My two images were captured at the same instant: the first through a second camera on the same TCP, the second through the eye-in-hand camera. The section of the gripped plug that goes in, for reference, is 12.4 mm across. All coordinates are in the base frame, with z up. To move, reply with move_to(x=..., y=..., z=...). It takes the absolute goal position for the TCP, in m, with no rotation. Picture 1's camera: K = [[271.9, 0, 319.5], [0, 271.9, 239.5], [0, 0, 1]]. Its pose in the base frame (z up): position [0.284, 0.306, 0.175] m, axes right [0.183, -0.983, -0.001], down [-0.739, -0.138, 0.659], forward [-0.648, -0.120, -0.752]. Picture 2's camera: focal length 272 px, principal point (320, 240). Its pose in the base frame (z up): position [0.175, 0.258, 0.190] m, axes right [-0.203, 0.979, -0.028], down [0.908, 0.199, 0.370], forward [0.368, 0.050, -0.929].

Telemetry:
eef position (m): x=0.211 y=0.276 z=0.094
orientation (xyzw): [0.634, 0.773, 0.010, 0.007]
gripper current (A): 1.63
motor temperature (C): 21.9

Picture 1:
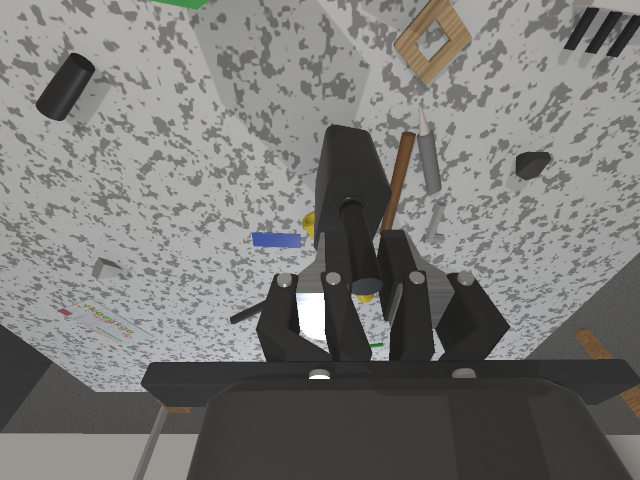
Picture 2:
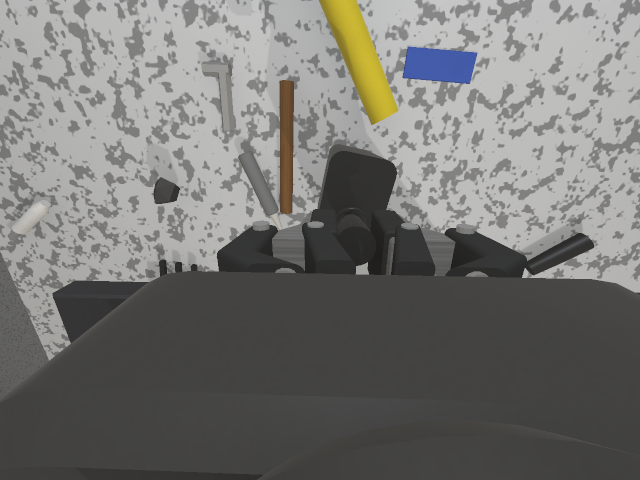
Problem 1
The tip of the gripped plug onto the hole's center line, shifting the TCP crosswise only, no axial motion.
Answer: move_to(x=0.211, y=0.276, z=0.094)

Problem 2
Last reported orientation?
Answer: [0.634, 0.773, 0.010, 0.007]
